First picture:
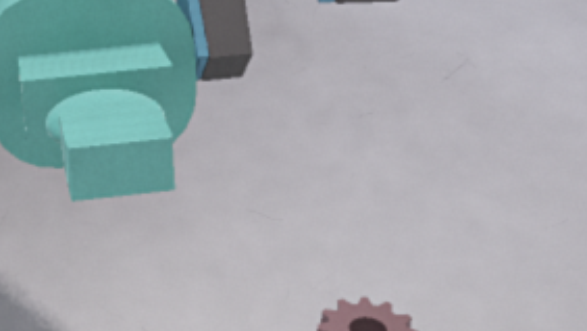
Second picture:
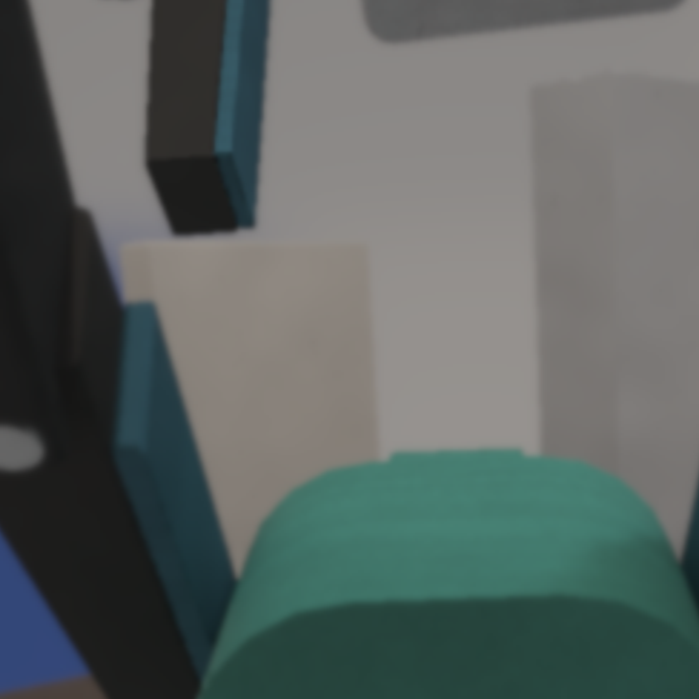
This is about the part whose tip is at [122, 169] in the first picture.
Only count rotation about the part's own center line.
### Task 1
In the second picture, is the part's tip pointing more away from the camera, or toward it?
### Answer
Away
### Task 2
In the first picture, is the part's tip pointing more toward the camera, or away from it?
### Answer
Toward
